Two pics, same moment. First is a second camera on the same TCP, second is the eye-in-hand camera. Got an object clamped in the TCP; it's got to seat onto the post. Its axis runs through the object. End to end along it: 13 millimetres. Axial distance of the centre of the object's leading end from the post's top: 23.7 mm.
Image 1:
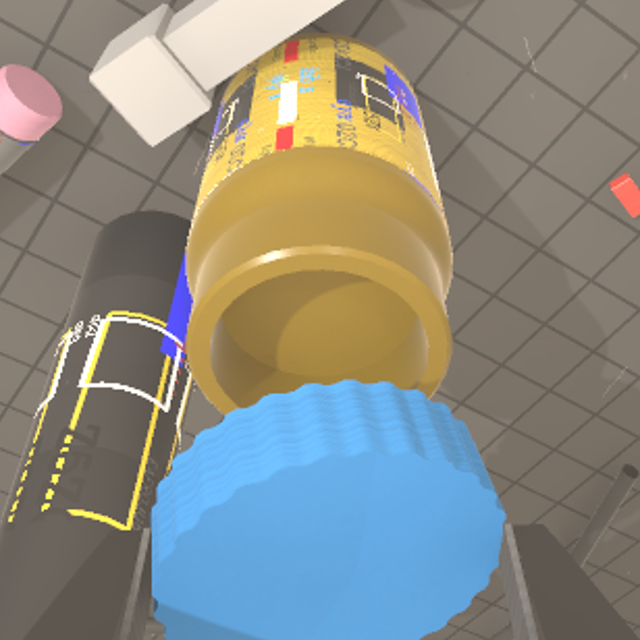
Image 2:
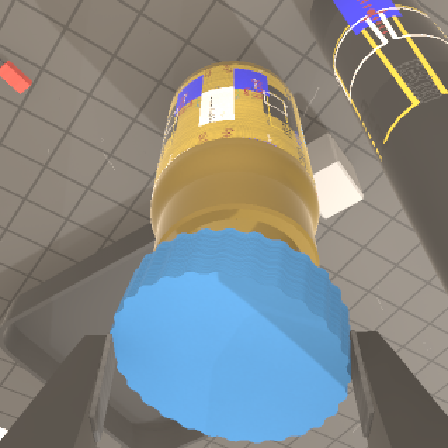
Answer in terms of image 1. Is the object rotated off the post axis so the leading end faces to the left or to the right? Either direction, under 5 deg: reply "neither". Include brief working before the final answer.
Leading end at (320, 501)
10 mm back along its center line: (332, 555)
If it were straight, that would be at (320, 556)
The difference has a component of 12.1 px to the right
At about 6.53 px/mm, that's 12.1 / 6.53 = 1.9 mm
Its tail end leans asin(1.9 / 10) = 11° that way, so its leading end points to the left
Answer: left

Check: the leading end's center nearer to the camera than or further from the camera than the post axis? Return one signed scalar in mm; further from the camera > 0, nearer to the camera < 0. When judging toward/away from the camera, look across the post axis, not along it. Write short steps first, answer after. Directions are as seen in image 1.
Image 1: leading end at (320, 501), post at (319, 356)
Image 2: leading end at (236, 316), post at (236, 273)
Let g be the gap along the axis, d the offset away from image 1's camera, and s the offset to the right in image 1
s ≈ 0.2 mm
In image 1 it looks 23.1 mm out along the axis: 0.69 g + 0.73 d = 23.1
In image 2 it looks 9.9 mm out along the axis: 0.7 g - 0.71 d - 0.02 s = 9.9
Solving: g = 23.6 mm, d = 9.3 mm
Answer: +9.3
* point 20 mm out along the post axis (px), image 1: (319, 443)
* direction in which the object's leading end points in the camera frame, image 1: [-0.20, -0.51, 0.83]
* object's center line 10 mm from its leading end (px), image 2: (229, 351)
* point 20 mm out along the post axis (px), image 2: (236, 331)
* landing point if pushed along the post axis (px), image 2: (235, 248)
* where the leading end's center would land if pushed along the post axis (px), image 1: (320, 393)

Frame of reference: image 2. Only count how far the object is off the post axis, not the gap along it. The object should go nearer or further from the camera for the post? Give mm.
Further, 9.4 mm.

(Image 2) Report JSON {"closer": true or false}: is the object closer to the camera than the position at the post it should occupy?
{"closer": true}
